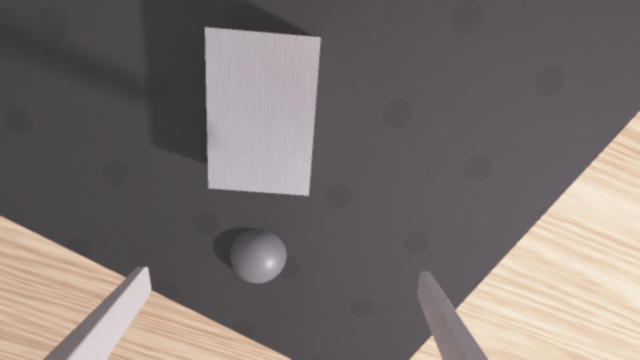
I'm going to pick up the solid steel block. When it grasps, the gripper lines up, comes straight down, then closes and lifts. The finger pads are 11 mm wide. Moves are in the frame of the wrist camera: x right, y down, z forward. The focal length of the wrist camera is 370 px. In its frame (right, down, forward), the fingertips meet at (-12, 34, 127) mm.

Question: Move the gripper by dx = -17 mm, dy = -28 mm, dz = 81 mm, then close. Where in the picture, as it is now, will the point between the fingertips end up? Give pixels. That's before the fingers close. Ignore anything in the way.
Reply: (268, 190)

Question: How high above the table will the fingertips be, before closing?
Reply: 12 mm

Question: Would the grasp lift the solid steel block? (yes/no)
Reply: no

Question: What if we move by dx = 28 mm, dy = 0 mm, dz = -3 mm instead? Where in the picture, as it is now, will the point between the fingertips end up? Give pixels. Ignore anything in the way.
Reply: (367, 282)

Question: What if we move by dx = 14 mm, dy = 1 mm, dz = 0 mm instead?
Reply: (326, 282)
